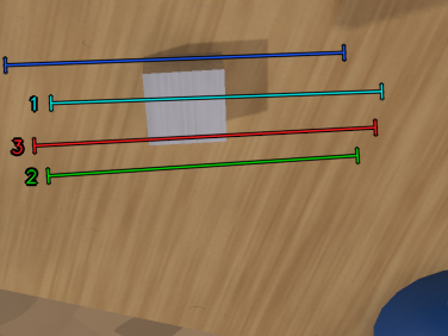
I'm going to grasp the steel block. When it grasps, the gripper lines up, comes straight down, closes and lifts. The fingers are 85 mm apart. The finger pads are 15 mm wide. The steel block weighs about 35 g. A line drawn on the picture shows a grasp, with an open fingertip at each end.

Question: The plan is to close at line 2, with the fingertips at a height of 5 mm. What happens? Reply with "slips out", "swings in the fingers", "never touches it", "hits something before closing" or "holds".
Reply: never touches it
